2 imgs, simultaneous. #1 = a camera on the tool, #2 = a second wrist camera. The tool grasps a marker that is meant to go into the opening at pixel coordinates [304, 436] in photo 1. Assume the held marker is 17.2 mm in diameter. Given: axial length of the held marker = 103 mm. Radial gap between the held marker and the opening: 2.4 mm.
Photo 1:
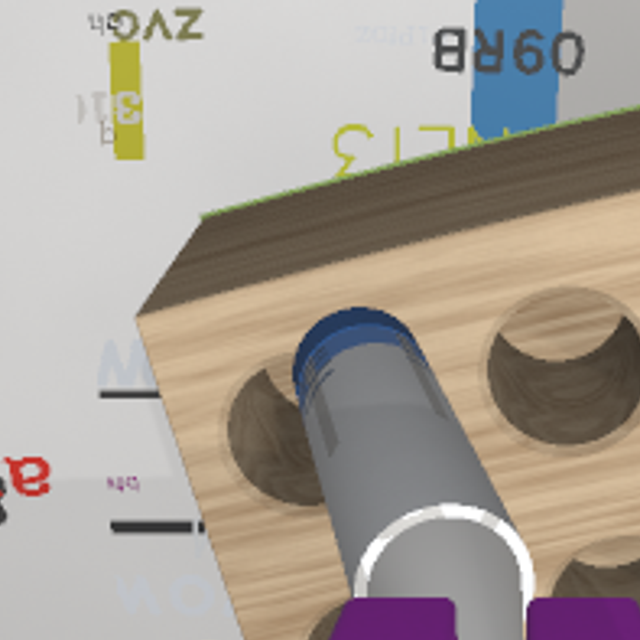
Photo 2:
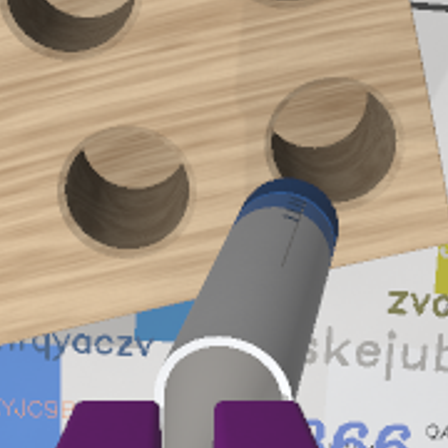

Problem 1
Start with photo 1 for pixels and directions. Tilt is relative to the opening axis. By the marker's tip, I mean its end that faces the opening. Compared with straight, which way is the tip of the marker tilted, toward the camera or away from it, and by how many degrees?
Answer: Away from the camera, 3°

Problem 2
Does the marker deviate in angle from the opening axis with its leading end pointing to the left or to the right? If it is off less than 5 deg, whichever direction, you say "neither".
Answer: Left

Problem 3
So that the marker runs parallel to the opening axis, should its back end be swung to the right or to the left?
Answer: Left

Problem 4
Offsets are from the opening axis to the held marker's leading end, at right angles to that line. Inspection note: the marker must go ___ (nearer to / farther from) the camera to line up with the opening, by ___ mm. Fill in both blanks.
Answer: Farther from, 14.0 mm

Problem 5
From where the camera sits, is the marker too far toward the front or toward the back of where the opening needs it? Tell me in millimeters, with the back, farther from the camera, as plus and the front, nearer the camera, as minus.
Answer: -14.0 mm
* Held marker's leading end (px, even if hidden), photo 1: (356, 368)
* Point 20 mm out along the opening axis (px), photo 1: (289, 490)
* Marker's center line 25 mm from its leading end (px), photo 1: (381, 430)
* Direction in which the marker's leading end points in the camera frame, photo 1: [-0.18, -0.48, 0.86]
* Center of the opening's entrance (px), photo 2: (335, 145)
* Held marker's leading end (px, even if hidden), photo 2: (289, 224)
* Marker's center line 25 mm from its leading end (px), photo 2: (270, 274)
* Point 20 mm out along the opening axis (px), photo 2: (348, 176)
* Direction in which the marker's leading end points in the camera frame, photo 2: [0.20, -0.50, 0.85]
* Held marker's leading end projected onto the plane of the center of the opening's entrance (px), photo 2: (286, 210)
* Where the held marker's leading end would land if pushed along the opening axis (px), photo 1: (361, 350)

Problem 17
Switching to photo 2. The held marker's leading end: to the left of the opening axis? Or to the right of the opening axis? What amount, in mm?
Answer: 11.7 mm left
